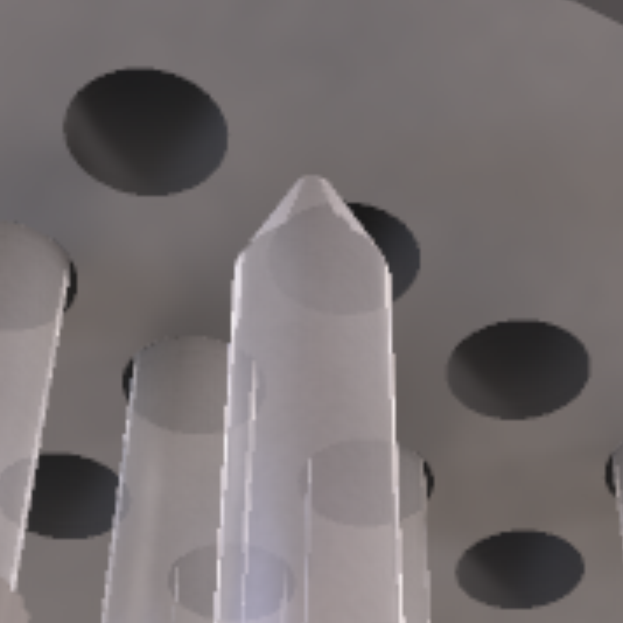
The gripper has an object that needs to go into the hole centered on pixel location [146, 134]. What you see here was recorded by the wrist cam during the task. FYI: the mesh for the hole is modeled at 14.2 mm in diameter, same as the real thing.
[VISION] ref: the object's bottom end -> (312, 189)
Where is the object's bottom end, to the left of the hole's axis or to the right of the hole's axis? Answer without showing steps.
right
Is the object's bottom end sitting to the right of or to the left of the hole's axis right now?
right
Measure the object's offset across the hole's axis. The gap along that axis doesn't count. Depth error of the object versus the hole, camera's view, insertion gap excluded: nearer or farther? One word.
nearer
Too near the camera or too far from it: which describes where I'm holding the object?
Too near the camera.
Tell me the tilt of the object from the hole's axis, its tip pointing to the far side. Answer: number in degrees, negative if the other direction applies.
1
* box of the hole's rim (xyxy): [63, 68, 228, 196]
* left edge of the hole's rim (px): (63, 126)
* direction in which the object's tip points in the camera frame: [-0.02, -0.67, 0.74]
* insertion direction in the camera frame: [-0.01, -0.68, 0.73]
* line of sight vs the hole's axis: 39°
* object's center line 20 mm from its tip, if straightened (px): (307, 363)
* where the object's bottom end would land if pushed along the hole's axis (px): (314, 130)
